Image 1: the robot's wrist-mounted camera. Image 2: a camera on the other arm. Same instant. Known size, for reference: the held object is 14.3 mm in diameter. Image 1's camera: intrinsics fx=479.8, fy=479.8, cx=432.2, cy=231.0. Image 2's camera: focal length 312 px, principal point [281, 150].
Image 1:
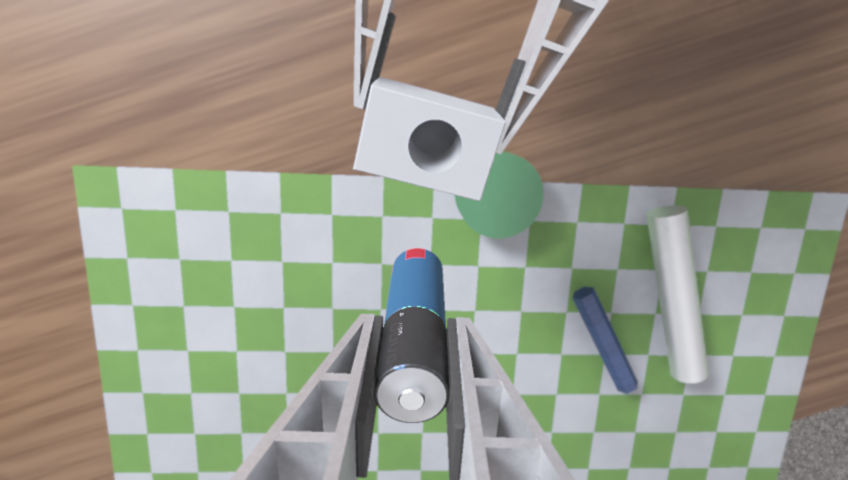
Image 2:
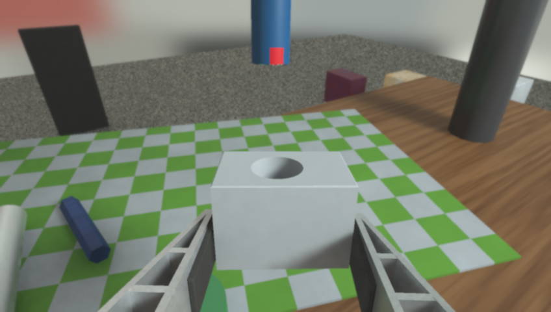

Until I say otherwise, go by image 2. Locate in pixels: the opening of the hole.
[277, 167]
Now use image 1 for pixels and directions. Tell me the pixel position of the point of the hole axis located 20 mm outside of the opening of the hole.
[436, 162]
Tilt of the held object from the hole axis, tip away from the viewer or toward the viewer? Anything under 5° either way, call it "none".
none
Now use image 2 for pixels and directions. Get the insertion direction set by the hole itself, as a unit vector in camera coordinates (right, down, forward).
[-0.01, 0.93, 0.37]
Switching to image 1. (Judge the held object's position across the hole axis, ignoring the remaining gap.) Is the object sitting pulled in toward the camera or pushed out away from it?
Pushed out away from the camera, 29 mm.
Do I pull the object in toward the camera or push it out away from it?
Pull it in toward the camera, 29 mm.
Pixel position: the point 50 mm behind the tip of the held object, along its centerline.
[411, 396]
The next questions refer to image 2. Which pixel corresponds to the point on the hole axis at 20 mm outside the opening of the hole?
[277, 107]
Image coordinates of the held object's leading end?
[270, 63]
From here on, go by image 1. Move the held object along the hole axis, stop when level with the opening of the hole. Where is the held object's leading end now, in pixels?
[418, 230]
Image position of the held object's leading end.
[417, 270]
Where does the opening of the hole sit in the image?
[435, 146]
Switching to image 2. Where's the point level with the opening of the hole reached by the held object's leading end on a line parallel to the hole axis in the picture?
[270, 137]
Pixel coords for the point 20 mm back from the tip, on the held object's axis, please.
[270, 5]
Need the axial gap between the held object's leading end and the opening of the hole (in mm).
29 mm
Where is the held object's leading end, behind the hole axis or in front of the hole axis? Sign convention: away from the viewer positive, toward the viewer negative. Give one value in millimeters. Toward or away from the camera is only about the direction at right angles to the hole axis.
29
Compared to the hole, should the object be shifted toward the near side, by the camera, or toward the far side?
Toward the near side, 29 mm.
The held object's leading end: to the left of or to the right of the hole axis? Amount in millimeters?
Left, 3 mm
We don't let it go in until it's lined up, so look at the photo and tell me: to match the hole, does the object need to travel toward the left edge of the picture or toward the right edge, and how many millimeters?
Toward the right edge, 3 mm
